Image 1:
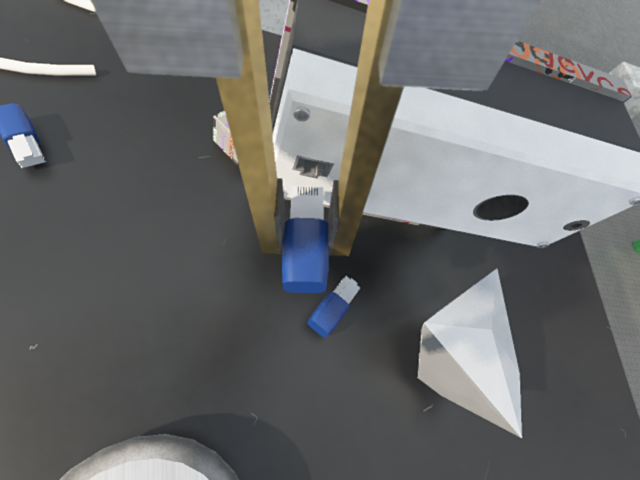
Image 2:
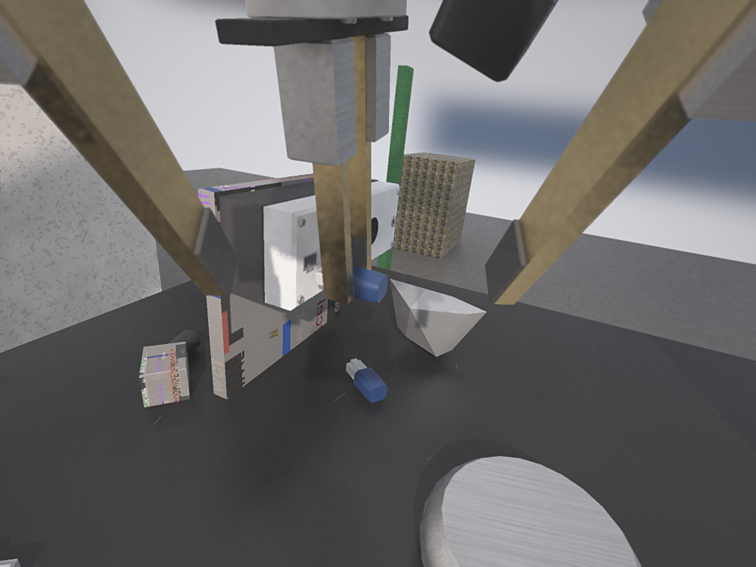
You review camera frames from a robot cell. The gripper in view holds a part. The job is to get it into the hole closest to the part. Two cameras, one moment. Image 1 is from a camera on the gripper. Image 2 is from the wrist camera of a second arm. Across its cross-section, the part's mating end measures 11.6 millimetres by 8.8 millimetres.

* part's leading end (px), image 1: (307, 190)
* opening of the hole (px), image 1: (312, 166)
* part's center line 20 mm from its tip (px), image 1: (306, 239)
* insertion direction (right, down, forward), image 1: [0.05, -0.90, 0.43]
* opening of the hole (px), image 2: (310, 261)
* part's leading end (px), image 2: (320, 273)
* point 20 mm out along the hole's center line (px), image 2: (341, 269)
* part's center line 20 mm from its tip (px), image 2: (352, 281)
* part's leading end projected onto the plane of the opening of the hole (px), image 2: (310, 270)
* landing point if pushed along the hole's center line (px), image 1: (308, 175)
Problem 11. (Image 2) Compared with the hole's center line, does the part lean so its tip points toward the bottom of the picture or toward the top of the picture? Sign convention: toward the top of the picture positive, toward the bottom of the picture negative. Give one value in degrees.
-1
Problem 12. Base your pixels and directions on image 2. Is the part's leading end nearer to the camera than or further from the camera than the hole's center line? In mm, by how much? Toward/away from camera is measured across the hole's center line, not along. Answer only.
further, 2 mm
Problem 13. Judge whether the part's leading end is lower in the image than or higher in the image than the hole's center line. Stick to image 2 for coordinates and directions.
lower
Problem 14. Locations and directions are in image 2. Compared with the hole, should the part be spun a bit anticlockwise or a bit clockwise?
clockwise
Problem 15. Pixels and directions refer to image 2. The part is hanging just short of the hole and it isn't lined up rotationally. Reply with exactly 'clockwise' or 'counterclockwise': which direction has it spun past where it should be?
counterclockwise
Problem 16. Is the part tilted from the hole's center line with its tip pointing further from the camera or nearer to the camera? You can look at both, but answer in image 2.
nearer
